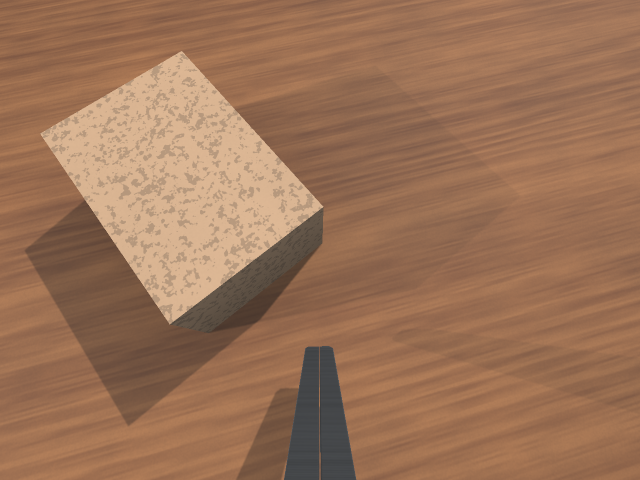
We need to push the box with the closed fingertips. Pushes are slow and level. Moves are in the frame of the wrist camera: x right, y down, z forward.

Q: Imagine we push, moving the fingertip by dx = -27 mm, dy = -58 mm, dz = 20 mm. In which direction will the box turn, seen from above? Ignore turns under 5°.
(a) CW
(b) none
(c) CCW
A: c

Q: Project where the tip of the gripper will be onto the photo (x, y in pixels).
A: [255, 196]

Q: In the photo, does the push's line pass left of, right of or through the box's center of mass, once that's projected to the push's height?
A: Right of it

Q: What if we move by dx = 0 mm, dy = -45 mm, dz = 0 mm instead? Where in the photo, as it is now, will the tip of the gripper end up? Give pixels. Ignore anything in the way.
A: [319, 226]

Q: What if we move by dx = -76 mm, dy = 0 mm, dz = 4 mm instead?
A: [116, 346]

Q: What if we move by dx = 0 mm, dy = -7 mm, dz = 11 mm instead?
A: [318, 324]
